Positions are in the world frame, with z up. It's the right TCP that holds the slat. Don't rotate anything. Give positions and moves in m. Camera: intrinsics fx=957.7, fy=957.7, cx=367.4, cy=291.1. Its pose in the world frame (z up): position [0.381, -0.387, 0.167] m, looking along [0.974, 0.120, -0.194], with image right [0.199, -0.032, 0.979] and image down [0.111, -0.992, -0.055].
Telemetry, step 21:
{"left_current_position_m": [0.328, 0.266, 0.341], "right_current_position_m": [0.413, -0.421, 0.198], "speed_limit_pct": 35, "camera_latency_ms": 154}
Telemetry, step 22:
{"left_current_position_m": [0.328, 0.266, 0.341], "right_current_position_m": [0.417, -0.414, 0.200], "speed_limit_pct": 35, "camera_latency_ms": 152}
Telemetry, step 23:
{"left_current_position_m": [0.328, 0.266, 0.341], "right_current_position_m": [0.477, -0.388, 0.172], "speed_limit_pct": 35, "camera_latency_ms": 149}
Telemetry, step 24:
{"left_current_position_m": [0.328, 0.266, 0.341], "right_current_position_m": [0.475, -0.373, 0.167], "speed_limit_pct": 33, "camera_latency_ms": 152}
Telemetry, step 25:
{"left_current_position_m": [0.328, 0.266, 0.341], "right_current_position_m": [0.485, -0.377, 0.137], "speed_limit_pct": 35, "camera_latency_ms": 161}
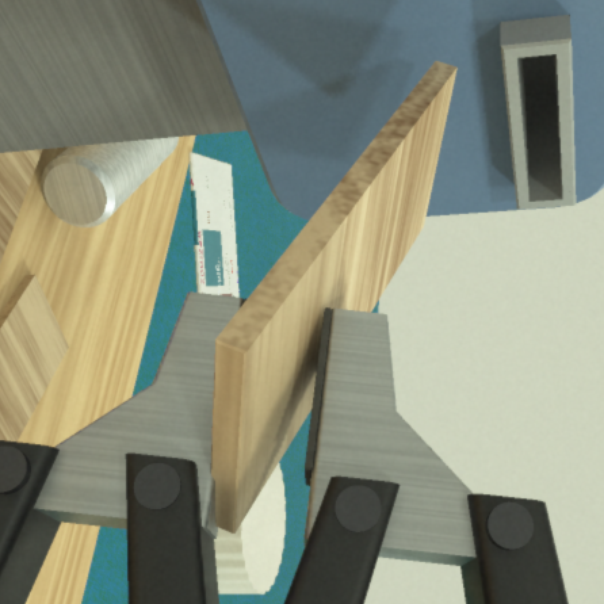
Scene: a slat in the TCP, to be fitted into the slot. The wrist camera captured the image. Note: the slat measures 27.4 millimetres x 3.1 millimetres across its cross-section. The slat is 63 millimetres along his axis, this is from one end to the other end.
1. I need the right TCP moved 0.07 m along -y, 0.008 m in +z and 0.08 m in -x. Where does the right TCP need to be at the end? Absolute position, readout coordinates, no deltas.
[0.405, -0.447, 0.145]
